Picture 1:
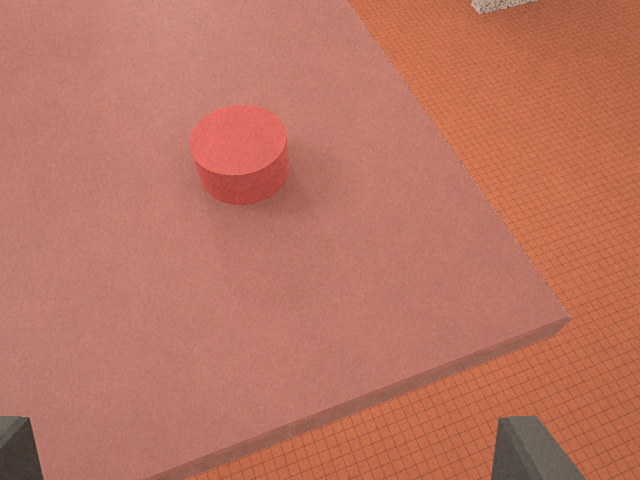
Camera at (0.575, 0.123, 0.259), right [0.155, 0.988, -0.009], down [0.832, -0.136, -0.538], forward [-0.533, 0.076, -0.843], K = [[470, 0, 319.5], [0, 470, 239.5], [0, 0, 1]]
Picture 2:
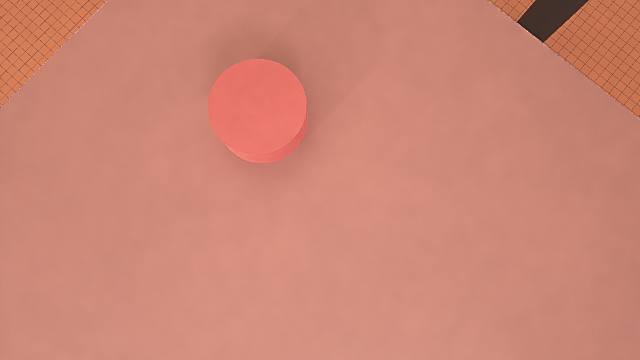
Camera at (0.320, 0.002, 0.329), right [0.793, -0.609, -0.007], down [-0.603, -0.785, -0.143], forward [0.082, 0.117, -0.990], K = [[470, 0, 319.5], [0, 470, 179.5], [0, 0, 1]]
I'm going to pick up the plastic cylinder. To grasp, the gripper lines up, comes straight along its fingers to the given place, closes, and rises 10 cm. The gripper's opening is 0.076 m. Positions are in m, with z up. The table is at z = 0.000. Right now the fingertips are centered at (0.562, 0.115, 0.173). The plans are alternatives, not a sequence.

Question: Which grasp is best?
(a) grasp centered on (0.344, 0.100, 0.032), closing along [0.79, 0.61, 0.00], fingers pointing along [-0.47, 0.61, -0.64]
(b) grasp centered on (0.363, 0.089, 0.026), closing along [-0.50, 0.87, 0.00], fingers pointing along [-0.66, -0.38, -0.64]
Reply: (a)

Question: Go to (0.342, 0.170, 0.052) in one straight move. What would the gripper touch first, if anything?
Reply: Nothing

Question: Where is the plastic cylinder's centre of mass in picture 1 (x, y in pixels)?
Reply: (241, 154)

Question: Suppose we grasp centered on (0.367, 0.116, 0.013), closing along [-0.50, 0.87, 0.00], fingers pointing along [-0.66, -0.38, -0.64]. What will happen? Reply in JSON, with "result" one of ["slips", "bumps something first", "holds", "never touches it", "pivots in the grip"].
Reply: {"result": "slips"}

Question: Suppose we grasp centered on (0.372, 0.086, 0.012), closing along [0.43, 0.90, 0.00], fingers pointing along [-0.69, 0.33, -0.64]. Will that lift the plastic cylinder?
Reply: No

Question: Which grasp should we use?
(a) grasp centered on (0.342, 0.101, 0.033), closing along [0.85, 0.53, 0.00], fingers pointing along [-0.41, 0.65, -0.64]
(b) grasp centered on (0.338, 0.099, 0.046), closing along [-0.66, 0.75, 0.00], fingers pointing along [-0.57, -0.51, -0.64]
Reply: (a)
